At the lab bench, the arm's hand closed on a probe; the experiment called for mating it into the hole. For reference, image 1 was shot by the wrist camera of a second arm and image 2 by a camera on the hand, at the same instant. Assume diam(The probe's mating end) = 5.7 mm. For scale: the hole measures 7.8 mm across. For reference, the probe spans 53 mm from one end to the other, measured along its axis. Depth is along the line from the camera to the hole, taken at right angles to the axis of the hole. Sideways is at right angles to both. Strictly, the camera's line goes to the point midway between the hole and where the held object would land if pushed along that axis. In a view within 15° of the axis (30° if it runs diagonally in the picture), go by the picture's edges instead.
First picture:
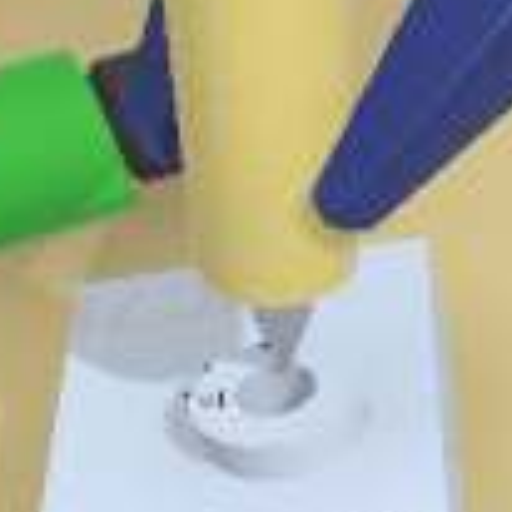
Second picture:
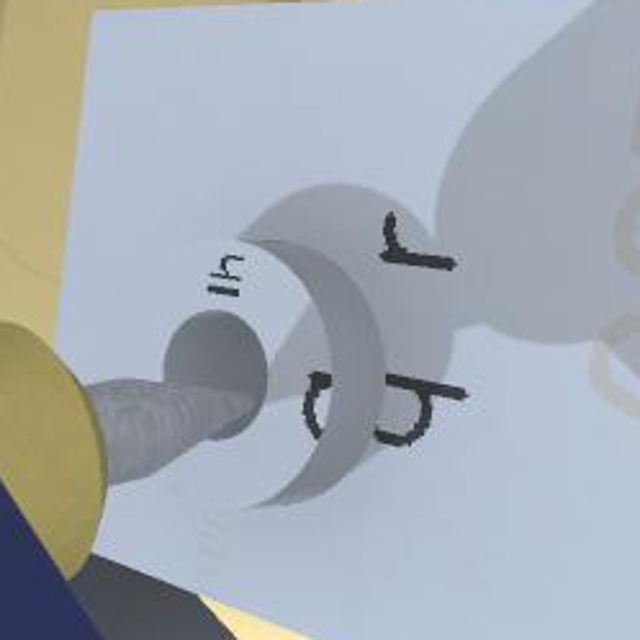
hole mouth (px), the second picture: [213, 375]
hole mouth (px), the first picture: [275, 389]
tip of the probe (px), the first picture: [285, 366]
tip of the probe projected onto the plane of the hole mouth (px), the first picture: [286, 368]
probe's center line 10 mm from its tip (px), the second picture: [109, 433]
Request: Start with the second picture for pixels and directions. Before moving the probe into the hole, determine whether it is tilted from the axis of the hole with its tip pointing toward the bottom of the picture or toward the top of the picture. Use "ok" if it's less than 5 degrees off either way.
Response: up
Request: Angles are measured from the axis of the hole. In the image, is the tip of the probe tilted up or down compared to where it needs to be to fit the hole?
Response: up
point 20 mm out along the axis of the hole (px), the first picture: [224, 232]
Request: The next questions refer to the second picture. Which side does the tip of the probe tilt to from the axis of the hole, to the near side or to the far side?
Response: near side
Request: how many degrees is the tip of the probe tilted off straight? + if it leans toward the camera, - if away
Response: +9°
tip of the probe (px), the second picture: [249, 401]
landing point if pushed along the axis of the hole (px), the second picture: [252, 401]
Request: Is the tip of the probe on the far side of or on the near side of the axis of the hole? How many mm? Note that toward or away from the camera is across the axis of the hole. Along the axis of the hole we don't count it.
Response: 2.7 mm to the near side
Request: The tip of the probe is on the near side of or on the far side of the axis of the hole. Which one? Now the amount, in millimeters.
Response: 2.7 mm to the near side
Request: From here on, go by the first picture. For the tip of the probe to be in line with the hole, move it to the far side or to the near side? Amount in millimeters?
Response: 2.7 mm to the near side
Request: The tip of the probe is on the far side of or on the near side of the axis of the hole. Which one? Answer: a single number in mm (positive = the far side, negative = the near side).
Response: 2.7
